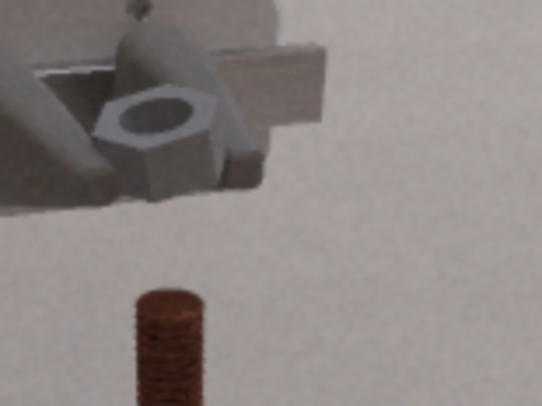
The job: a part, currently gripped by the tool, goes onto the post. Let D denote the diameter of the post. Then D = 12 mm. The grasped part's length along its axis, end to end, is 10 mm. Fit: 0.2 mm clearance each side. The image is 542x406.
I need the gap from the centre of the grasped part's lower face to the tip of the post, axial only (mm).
23.2

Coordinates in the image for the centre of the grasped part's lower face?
[165, 170]

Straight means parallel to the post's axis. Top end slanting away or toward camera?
toward

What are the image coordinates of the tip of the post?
[169, 301]

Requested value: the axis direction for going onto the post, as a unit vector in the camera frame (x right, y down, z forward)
[-0.01, 0.94, 0.35]

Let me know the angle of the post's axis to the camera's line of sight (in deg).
65

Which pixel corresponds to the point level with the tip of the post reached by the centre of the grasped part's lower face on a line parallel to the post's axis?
[166, 299]

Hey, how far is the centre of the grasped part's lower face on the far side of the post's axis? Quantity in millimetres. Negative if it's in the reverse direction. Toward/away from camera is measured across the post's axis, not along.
1.0

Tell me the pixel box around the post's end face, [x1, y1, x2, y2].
[135, 287, 203, 315]

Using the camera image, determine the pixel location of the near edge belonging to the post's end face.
[169, 315]

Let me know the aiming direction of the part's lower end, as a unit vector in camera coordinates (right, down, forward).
[0.15, 0.86, 0.48]

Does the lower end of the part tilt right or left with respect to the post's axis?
right

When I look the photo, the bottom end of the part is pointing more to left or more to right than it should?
right
